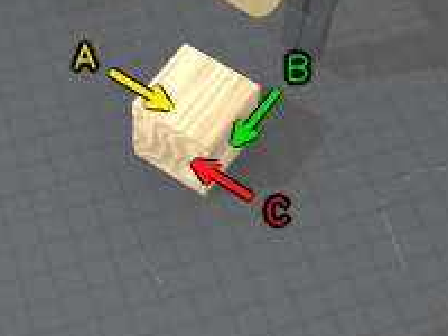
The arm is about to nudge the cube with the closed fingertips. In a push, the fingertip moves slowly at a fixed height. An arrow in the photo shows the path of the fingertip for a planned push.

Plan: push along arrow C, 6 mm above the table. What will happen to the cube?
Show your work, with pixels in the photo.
The push goes from (249, 196) to (196, 163).
In the photo, it goes mostly left.
The center of mass is at (195, 120). Projected to the push's height, it's at (194, 135).
The push's line passes below the center of mass.
Pushing left, below the center of mass, turns it clockwise.
Answer: It slides, and turns clockwise by about 25° (seen from above).
